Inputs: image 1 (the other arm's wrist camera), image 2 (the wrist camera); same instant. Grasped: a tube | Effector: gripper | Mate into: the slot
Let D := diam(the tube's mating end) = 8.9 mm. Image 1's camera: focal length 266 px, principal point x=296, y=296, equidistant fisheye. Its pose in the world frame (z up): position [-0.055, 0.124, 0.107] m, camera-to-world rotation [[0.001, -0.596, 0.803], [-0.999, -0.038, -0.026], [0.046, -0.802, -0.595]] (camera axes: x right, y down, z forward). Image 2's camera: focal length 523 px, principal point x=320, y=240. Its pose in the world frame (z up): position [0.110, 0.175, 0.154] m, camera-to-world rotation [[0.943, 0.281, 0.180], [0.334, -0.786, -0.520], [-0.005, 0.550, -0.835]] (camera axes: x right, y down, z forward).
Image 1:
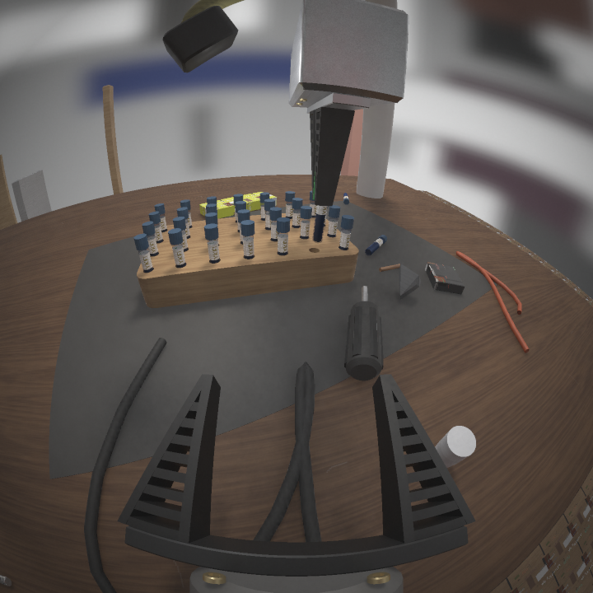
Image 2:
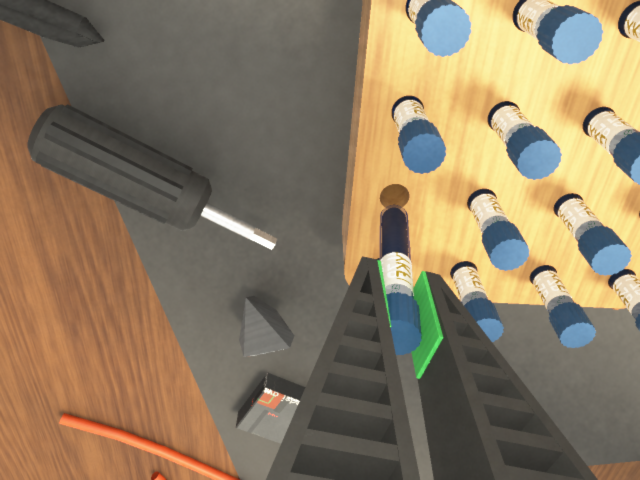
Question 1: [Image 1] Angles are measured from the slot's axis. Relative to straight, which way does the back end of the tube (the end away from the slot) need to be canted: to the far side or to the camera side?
Far side
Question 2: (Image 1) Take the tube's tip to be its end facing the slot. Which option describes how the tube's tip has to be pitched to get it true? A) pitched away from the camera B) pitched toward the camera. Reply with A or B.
B
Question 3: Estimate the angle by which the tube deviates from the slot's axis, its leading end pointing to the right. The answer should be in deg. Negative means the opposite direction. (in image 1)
-2
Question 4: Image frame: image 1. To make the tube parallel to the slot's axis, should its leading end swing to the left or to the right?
Right
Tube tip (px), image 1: x=317, y=240
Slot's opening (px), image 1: x=314, y=250
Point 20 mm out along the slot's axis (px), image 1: x=316, y=229
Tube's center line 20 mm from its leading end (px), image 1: x=319, y=220
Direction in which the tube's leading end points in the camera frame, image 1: [-0.07, 0.74, 0.67]
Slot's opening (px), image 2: x=394, y=197
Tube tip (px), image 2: x=393, y=215
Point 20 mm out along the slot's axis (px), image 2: x=402, y=228
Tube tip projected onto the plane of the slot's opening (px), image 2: x=390, y=200
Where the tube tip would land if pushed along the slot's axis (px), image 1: x=316, y=250
